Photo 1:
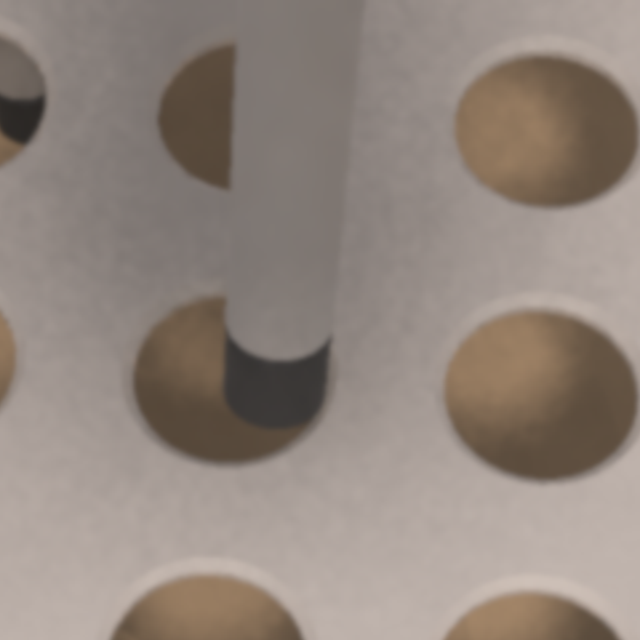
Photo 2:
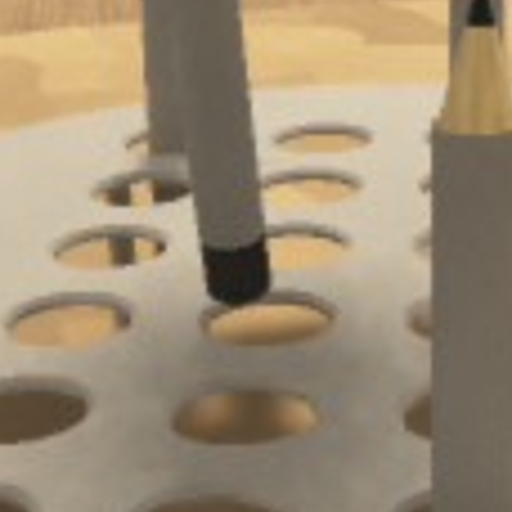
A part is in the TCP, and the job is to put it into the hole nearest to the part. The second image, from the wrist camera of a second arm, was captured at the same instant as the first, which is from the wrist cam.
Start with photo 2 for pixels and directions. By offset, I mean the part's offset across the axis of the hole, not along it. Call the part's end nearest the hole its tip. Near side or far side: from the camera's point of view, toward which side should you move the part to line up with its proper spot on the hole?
Near side

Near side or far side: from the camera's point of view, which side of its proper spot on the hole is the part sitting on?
Far side

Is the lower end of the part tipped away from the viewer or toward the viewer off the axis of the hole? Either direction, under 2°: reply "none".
Away

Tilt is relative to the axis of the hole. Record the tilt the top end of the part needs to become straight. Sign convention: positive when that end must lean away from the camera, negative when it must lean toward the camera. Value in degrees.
12°

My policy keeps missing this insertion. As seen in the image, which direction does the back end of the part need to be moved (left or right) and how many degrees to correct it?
Right, 4 degrees

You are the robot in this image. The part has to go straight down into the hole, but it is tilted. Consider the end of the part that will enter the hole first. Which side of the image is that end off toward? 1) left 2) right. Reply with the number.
2

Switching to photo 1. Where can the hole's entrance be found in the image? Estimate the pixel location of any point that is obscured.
[229, 370]

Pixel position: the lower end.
[274, 398]

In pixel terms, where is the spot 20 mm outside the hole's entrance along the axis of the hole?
[222, 237]

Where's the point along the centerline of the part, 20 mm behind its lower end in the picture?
[286, 216]

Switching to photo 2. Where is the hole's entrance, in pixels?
[268, 316]

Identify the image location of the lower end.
[240, 291]

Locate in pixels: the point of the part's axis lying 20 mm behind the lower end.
[221, 155]

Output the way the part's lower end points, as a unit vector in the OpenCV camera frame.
[0.00, 0.75, 0.66]

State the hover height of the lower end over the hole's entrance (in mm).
2.0

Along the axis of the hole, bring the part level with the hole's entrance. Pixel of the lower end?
[240, 306]

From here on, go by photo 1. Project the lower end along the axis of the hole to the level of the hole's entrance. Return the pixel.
[274, 409]
